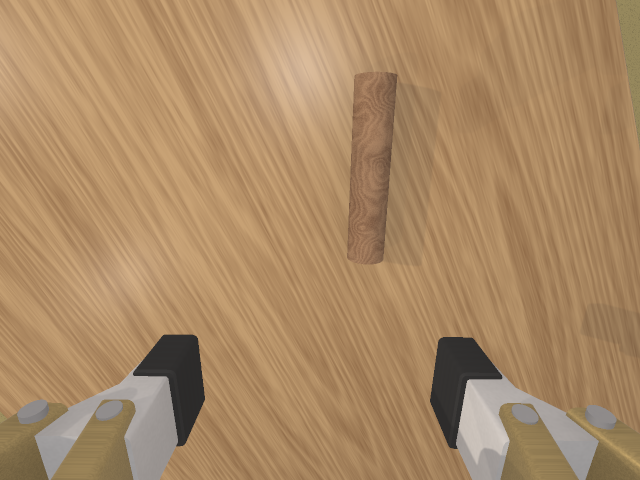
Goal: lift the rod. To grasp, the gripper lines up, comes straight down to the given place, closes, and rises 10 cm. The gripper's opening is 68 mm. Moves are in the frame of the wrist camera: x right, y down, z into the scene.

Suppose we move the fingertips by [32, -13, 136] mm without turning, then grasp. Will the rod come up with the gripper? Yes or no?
No

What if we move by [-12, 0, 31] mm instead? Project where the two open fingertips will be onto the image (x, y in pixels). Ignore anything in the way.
[200, 337] and [374, 339]

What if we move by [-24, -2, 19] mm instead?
[155, 340] and [347, 342]

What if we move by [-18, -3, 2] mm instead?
[145, 355] and [371, 357]

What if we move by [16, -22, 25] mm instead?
[270, 282] and [452, 284]
